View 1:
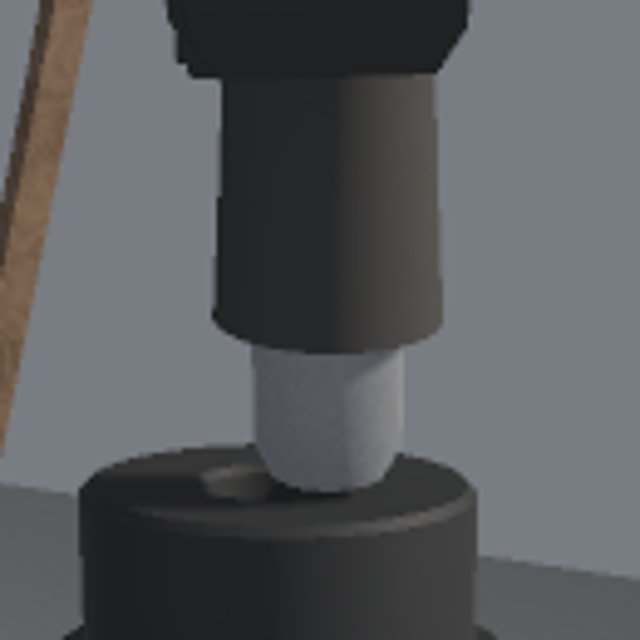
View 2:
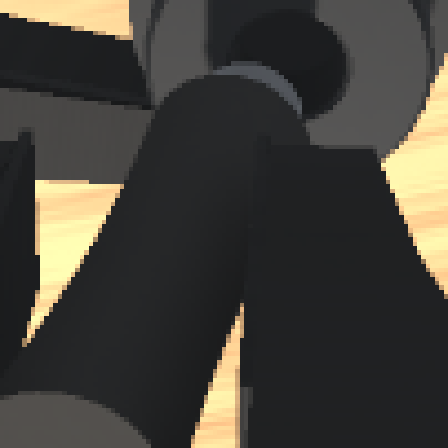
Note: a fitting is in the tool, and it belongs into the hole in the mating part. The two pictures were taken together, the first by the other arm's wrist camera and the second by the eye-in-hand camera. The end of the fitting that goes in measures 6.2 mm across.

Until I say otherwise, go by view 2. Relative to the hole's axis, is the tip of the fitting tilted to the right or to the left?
Right

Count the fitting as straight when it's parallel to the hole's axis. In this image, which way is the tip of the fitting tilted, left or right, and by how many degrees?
Right, 9.8 degrees

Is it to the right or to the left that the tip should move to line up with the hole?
Right

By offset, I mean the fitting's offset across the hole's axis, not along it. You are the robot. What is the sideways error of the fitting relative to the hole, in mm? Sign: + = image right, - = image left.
-1.9 mm

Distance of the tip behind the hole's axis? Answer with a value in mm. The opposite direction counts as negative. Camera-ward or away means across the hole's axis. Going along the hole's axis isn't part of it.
2.0

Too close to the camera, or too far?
Too far.
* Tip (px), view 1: [327, 469]
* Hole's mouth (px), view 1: [279, 481]
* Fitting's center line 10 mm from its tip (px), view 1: [328, 233]
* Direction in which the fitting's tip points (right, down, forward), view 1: [-0.04, 0.88, 0.48]
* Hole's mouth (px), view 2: [289, 67]
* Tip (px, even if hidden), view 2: [254, 102]
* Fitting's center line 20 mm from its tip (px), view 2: [172, 265]
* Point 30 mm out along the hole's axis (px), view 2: [277, 340]
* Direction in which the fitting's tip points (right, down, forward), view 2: [0.17, -0.43, 0.89]
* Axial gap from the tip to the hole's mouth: 0.9 mm
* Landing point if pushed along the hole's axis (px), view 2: [254, 95]
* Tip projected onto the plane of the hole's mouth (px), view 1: [327, 491]

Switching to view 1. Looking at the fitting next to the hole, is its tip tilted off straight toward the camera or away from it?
Its tip is tilted off away from the camera.

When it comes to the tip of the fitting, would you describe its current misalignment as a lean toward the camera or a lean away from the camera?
Away
